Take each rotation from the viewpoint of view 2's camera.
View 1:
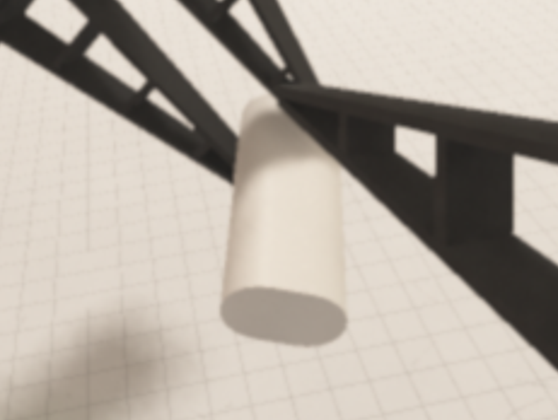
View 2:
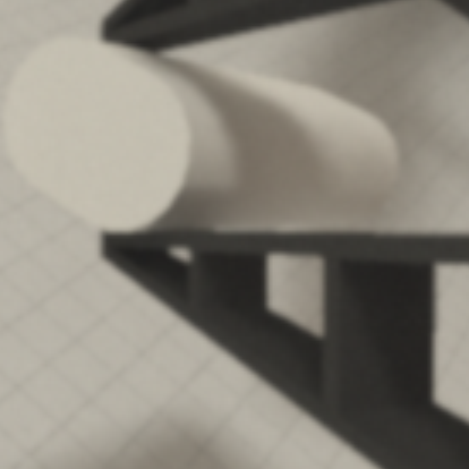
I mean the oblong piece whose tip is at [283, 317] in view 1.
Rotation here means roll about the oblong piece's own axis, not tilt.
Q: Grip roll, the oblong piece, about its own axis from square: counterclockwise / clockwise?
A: clockwise
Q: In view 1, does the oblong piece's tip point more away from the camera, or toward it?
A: toward
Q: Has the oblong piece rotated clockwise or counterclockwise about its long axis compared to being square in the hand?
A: clockwise
